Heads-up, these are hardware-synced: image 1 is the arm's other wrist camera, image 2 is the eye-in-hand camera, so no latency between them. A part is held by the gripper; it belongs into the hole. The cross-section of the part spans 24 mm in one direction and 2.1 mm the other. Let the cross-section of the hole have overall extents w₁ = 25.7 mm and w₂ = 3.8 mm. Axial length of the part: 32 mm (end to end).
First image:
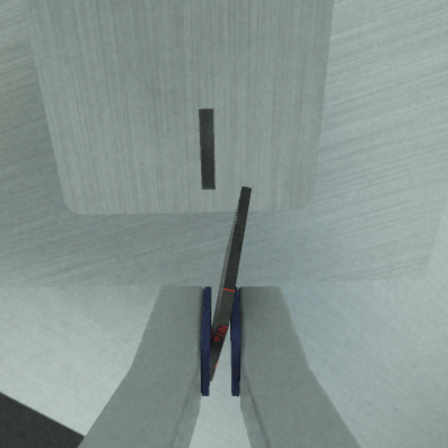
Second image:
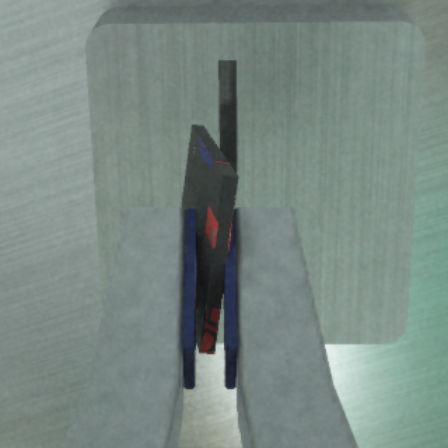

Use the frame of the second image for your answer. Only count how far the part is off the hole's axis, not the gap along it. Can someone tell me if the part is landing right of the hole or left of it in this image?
It's landing left of it.

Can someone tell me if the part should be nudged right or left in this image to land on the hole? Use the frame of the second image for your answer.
It should be nudged right.

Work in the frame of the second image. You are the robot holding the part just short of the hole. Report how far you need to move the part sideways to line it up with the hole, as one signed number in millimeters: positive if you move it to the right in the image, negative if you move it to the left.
+7 mm

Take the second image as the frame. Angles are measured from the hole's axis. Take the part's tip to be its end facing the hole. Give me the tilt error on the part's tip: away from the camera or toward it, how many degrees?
Away from the camera, 12°

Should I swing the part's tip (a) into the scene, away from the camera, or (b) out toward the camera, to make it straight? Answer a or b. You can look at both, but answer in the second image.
b

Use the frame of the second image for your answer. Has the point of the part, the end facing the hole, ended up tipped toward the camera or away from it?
Away from it

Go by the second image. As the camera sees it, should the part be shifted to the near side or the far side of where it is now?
the near side

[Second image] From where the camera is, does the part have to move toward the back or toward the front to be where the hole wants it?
front

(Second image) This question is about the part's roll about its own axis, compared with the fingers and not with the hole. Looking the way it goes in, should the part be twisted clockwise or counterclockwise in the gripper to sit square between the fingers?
It should be twisted counterclockwise in the gripper.

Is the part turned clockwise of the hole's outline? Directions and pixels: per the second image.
Yes.

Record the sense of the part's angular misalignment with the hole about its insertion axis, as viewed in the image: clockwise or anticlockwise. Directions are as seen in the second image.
clockwise

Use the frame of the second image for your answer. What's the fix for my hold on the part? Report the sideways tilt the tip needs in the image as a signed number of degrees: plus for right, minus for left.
10°
